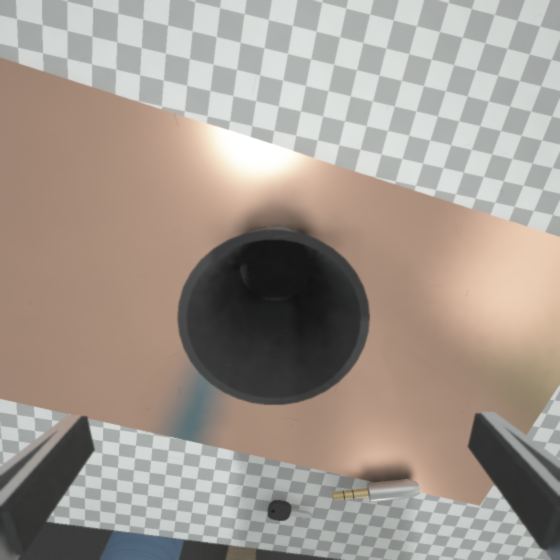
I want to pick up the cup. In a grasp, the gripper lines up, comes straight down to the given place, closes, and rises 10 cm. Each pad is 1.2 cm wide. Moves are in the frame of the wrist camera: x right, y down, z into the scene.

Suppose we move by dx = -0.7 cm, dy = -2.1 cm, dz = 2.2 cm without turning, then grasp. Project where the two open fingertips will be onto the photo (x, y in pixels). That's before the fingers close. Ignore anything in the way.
[110, 342] and [414, 340]

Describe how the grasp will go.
The fingers miss it, and close on air.

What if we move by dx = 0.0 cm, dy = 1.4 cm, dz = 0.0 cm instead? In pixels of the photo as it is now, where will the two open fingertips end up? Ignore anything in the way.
[92, 483] and [470, 480]

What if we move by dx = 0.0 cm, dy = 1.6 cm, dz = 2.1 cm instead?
[127, 449] and [434, 447]

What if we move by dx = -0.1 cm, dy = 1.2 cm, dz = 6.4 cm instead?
[170, 392] and [389, 391]
